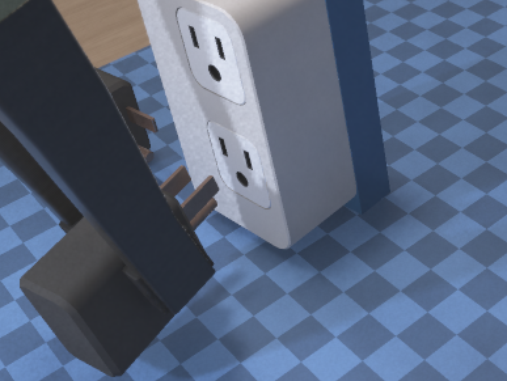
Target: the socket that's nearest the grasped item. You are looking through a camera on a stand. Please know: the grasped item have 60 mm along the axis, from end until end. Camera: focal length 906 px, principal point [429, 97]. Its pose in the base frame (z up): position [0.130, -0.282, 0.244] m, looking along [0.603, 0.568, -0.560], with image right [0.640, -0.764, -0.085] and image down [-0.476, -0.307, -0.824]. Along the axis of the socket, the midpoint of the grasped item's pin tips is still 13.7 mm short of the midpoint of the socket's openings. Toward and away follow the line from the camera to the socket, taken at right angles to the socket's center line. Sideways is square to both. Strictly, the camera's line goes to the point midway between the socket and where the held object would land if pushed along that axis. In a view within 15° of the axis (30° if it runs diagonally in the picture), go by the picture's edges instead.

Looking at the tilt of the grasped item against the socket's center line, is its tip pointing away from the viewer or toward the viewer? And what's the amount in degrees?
1° away

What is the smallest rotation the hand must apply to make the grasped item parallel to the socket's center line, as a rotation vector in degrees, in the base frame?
[0, 8, -8]

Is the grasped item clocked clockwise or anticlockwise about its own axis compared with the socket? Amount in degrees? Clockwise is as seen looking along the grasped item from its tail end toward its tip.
2° anticlockwise

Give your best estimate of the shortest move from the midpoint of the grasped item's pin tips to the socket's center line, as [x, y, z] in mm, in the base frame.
[0.0, 0.2, 0.0]

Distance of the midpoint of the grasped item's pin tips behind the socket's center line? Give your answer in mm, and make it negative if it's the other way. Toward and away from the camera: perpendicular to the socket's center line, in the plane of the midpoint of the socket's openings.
0

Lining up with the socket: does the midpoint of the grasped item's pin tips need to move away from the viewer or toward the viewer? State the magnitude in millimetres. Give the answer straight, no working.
0 mm

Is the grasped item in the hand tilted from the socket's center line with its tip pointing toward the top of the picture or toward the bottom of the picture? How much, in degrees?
11° up

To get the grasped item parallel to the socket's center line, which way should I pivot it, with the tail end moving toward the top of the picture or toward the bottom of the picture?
up

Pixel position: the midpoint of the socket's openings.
[238, 165]

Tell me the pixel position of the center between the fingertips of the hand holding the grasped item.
[150, 261]

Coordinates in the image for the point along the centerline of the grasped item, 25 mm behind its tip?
[153, 243]

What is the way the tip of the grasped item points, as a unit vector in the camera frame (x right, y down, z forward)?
[0.51, -0.62, 0.59]

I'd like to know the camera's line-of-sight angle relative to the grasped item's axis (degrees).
67

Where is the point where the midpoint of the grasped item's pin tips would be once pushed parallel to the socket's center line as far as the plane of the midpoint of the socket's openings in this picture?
[239, 165]

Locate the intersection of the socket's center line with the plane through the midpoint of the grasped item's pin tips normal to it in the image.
[206, 187]

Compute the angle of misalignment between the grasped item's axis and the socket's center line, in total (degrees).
11
